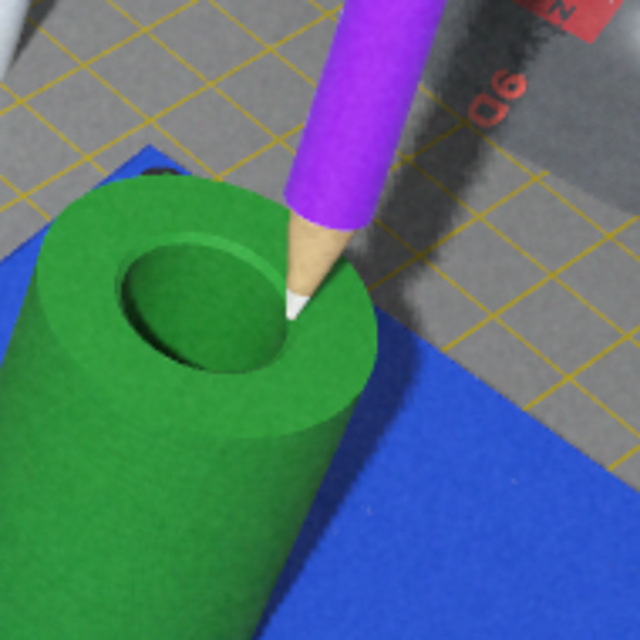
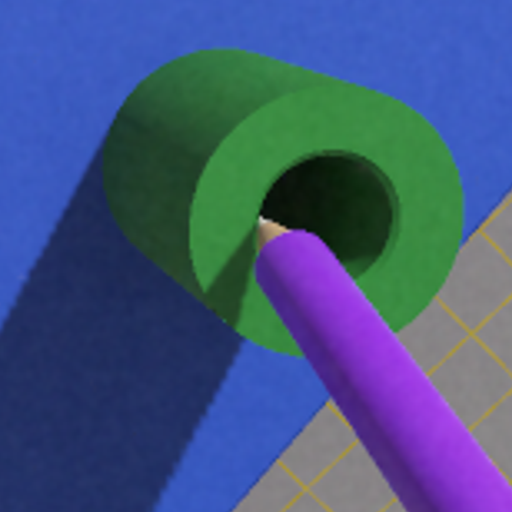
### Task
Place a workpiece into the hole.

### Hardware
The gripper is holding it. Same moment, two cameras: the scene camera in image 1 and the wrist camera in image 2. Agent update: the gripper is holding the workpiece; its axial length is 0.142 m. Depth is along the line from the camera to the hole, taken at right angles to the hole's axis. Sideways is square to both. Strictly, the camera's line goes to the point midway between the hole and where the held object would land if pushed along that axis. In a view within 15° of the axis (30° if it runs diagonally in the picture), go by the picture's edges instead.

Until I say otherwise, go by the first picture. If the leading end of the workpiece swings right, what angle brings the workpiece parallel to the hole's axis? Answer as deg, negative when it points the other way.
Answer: -3

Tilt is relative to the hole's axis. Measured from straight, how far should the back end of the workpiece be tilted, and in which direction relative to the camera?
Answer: 11°, toward the camera

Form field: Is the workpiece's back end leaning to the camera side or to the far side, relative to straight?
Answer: The back end leans 11° to the far side.
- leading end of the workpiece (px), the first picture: [290, 316]
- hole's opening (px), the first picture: [207, 301]
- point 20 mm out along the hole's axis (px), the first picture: [274, 130]
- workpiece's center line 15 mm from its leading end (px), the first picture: [341, 165]
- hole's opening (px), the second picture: [326, 224]
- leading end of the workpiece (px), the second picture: [260, 221]
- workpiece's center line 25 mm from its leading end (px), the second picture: [334, 326]
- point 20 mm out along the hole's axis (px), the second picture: [397, 262]
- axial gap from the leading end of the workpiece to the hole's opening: 0.2 mm
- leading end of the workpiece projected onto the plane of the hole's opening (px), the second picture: [260, 221]
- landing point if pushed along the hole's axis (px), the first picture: [290, 318]

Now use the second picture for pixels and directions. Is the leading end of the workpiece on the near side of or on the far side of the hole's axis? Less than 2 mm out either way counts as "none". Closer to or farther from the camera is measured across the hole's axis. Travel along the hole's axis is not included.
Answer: near side

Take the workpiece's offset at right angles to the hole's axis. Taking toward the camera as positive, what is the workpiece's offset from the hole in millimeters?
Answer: 6.0 mm
